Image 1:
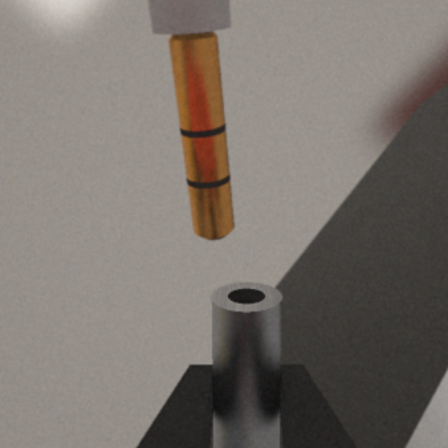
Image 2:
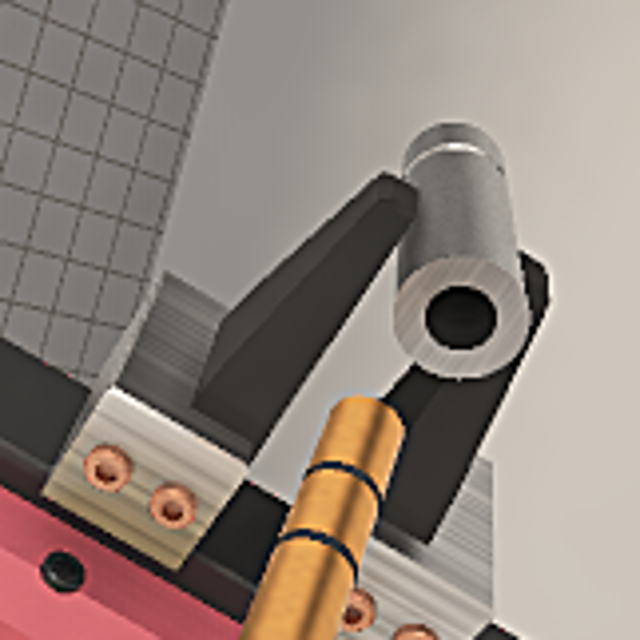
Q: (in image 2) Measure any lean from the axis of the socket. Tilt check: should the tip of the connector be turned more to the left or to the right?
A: left
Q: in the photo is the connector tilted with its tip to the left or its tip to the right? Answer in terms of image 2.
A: right
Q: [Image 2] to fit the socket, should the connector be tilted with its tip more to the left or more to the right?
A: left
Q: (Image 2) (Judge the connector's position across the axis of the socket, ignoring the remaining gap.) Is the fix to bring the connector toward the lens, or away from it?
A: Toward the lens, 3.2 mm.
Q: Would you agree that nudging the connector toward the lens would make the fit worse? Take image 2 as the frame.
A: No
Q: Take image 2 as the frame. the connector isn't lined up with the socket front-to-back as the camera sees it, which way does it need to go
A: forward, toward the camera
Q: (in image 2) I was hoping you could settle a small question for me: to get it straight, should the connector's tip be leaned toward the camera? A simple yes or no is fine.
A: No
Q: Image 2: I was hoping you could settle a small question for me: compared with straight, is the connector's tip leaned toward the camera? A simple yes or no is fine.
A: Yes
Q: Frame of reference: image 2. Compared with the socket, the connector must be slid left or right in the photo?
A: Right
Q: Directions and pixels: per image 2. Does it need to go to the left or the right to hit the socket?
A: right
